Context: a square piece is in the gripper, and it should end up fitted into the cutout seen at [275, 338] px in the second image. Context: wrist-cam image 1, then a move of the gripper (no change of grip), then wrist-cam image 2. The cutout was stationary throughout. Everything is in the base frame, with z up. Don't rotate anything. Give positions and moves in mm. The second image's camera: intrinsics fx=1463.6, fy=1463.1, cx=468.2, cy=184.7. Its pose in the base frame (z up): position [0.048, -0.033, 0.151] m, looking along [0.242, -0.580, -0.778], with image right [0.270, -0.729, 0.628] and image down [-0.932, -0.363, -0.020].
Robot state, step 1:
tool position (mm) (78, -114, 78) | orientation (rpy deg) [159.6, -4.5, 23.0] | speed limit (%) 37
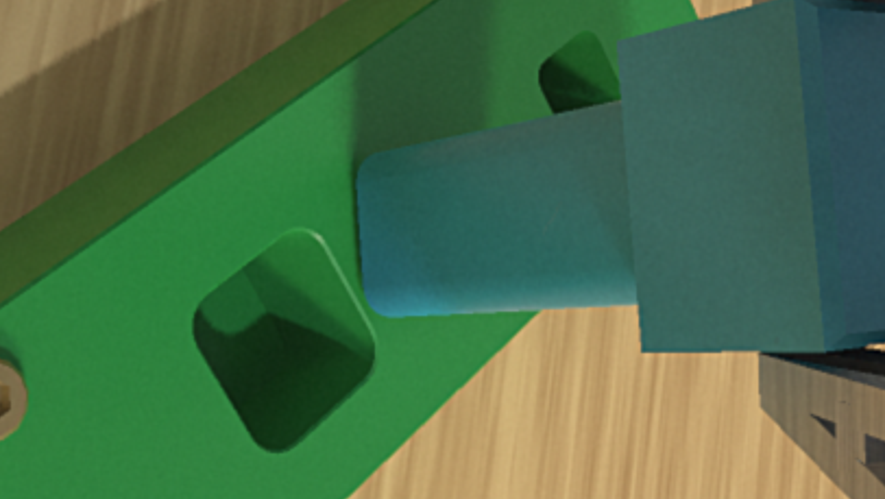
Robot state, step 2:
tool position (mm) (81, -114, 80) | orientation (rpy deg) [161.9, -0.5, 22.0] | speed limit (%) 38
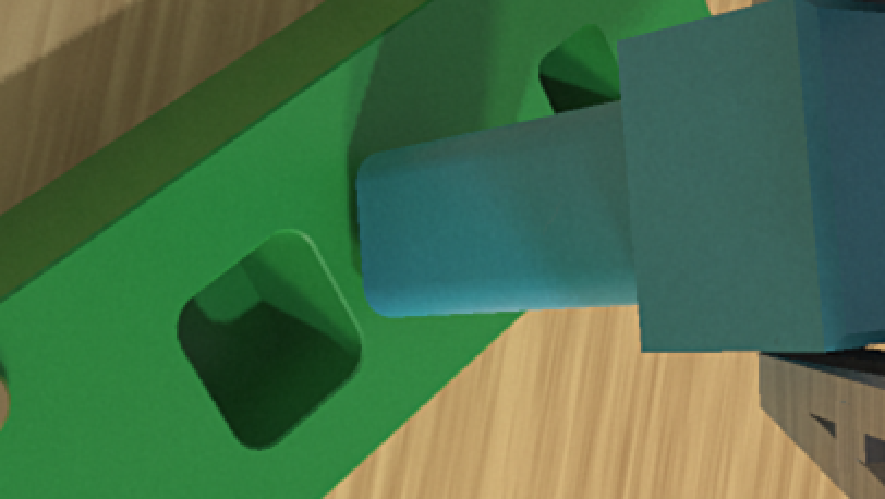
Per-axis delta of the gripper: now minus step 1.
(3, 0, 2)
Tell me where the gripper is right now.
(81, -114, 80)
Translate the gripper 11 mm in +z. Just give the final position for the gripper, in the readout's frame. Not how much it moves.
(81, -114, 91)
